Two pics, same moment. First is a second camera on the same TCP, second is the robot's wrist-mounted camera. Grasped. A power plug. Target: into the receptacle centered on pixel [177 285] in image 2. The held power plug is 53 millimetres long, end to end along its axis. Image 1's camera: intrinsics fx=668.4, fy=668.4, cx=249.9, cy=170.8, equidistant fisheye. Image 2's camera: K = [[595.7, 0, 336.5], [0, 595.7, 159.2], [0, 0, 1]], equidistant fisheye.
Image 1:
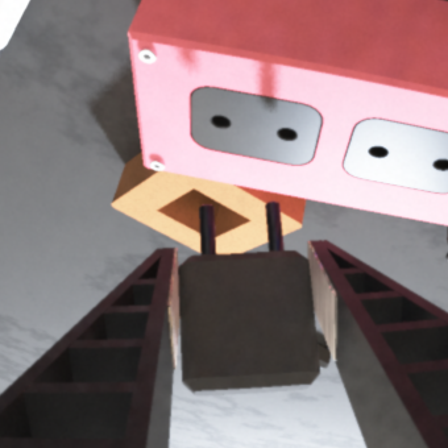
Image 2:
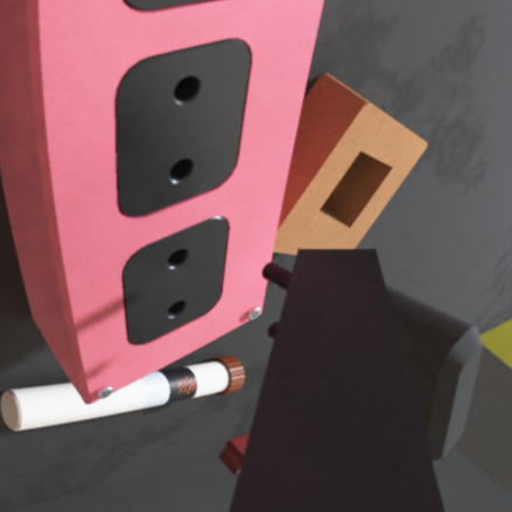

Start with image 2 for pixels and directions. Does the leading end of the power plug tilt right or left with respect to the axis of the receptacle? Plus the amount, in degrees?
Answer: left, 12.0°
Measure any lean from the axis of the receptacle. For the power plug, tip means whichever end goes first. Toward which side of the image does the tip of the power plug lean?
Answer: Left
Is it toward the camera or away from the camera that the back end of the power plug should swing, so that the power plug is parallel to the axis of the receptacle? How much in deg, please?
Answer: away, 10.4°
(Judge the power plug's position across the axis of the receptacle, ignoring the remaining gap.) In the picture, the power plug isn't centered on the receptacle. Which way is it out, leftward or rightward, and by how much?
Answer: Rightward, 14.4 mm
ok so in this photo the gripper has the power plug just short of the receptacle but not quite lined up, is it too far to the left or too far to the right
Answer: too far to the right
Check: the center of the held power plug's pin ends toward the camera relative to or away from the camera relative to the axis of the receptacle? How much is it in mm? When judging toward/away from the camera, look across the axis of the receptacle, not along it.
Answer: away, 8.2 mm
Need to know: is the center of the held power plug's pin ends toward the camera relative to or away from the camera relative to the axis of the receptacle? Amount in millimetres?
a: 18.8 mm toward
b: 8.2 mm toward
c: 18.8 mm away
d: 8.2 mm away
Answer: d
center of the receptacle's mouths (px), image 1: (253, 128)
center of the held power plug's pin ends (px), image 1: (239, 205)
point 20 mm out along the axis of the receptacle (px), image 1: (240, 187)
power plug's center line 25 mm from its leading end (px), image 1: (245, 288)
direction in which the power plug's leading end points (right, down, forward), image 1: [-0.07, -0.89, 0.46]
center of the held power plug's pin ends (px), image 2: (269, 300)
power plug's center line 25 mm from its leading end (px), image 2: (350, 346)
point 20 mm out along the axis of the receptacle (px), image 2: (226, 342)
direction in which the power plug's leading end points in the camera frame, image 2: [-0.78, -0.29, 0.56]
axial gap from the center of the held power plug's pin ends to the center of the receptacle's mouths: 15.7 mm
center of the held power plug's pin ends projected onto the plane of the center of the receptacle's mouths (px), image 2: (231, 260)
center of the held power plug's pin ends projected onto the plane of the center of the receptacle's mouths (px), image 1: (249, 160)
